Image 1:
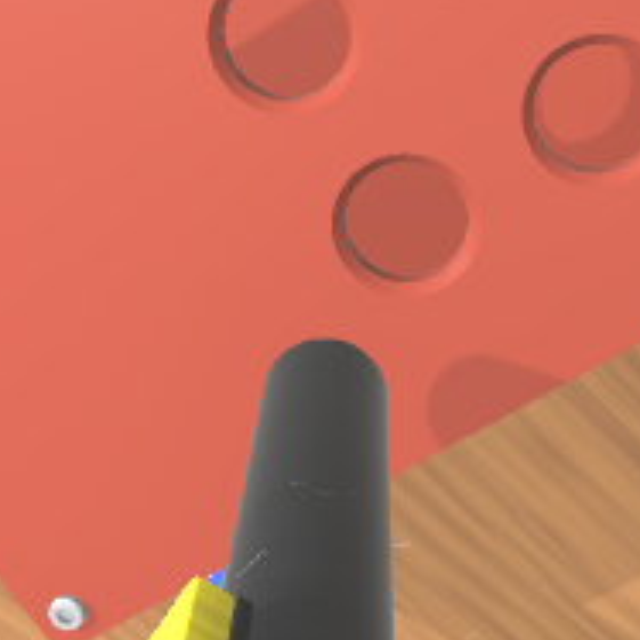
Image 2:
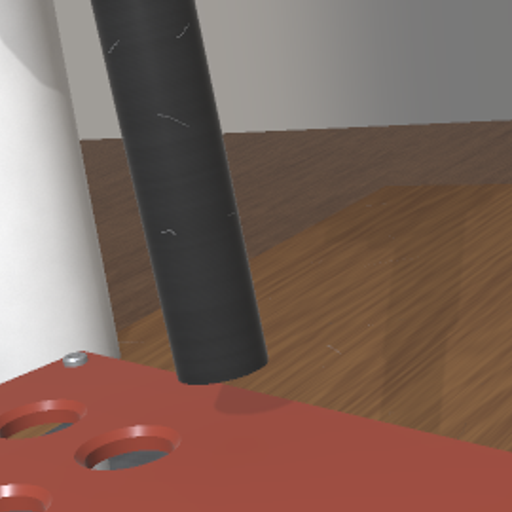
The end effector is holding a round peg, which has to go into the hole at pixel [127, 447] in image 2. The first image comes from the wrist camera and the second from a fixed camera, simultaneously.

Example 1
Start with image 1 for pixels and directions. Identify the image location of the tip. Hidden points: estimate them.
[324, 397]

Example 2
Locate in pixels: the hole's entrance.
[405, 226]

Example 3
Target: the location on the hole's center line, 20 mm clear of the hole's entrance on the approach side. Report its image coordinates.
[398, 280]

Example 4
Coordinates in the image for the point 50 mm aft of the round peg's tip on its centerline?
[306, 614]

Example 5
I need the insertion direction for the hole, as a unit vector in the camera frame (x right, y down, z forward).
[0.07, -0.35, 0.93]

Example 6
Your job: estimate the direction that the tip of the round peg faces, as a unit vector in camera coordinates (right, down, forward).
[0.01, -0.32, 0.95]

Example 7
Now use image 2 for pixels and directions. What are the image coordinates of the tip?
[222, 368]

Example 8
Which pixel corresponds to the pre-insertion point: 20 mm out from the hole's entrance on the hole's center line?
[105, 335]

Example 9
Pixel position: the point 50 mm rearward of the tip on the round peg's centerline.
[153, 50]

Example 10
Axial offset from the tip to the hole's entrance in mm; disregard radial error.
13.4 mm

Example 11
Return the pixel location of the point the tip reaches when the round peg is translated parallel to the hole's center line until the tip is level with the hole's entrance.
[235, 445]

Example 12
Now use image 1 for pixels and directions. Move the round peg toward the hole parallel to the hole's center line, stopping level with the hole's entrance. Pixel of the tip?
[334, 354]

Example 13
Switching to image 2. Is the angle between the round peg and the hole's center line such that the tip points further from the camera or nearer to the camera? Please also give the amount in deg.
nearer, 3 degrees

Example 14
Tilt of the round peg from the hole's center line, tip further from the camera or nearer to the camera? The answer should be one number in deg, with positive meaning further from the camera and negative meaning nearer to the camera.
-3

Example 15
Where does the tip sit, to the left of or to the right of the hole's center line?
right

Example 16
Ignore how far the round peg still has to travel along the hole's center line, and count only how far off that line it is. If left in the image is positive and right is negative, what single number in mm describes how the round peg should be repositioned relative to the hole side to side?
+17.8 mm

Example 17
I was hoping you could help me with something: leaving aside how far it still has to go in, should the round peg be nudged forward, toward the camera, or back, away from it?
back

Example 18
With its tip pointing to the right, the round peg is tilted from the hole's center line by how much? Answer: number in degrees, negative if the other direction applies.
+3

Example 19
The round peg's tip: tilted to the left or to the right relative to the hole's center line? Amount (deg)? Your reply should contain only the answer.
right, 3 degrees

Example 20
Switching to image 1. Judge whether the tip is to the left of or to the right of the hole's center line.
left

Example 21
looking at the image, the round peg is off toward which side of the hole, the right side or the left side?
the left side

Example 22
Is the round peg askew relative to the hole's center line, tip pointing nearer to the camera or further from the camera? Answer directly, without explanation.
further
